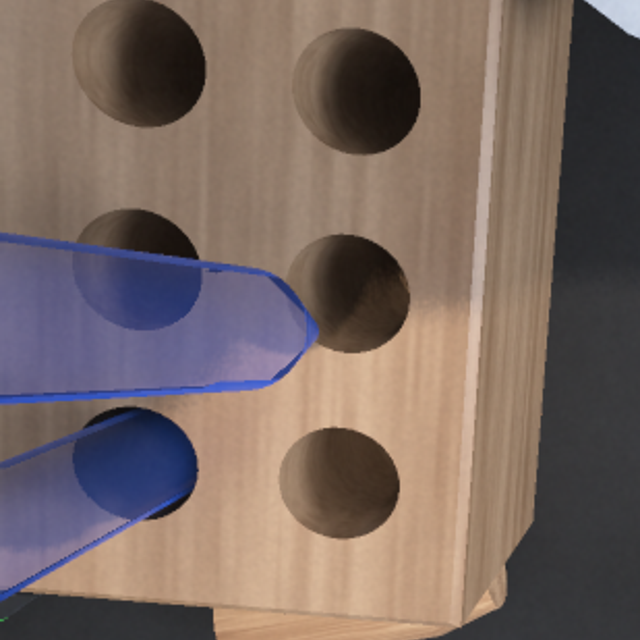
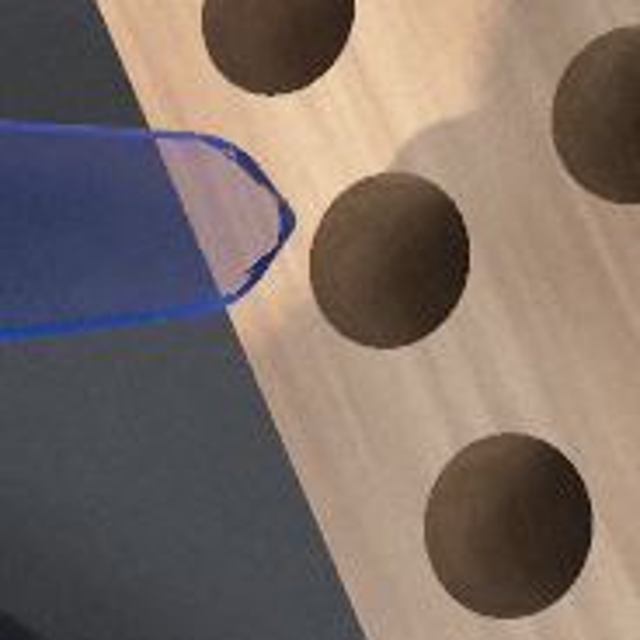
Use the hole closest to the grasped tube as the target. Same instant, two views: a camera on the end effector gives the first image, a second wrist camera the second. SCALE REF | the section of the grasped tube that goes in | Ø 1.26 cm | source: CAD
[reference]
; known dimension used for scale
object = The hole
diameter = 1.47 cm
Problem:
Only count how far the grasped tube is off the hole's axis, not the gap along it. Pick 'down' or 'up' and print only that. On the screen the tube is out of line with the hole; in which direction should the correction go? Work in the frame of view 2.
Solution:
down
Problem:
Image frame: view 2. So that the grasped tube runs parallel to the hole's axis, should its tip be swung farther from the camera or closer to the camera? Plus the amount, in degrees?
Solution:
11° closer
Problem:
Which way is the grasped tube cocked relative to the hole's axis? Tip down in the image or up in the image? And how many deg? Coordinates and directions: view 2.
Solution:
5° up
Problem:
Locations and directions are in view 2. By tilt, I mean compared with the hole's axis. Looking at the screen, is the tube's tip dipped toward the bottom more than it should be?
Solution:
No
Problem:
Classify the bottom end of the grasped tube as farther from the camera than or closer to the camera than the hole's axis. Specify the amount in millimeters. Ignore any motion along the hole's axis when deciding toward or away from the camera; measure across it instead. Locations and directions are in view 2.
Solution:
2 mm farther
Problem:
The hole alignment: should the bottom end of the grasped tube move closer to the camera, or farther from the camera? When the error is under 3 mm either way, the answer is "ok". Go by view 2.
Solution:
ok
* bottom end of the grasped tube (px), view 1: [304, 331]
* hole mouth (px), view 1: [347, 294]
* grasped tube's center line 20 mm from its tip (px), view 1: [189, 326]
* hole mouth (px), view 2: [388, 259]
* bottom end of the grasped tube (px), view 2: [275, 220]
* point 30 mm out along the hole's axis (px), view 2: [94, 232]
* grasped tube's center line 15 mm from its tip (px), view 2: [154, 224]
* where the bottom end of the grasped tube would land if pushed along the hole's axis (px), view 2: [376, 232]
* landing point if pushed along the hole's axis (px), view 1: [347, 315]
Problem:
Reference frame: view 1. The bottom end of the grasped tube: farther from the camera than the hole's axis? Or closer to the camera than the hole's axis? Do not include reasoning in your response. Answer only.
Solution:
farther
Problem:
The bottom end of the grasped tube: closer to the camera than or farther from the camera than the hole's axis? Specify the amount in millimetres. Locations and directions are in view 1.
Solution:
1 mm farther
